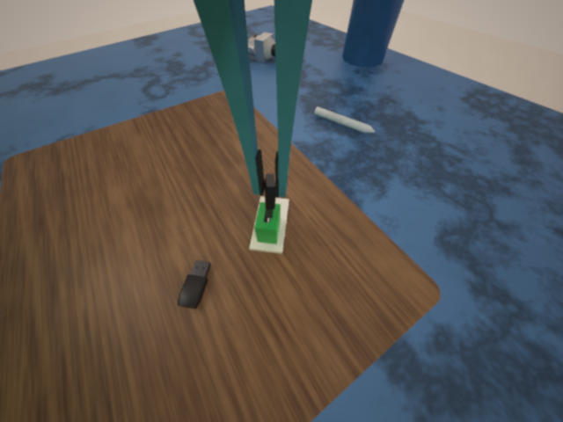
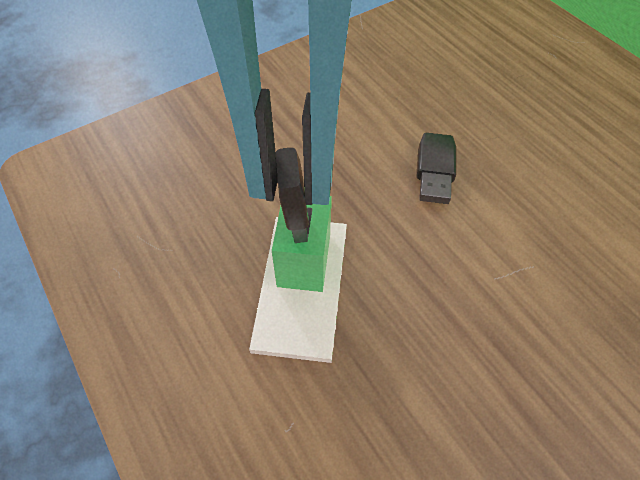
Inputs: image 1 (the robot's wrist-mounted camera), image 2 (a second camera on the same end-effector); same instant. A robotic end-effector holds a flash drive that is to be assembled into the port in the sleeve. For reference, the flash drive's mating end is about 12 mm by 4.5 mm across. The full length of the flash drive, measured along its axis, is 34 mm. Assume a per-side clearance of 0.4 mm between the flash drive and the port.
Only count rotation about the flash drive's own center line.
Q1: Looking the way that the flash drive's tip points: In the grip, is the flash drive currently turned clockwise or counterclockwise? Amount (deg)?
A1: 14° counterclockwise
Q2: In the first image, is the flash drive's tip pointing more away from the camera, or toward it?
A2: Away
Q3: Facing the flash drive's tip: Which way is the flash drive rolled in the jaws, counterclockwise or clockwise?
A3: Clockwise
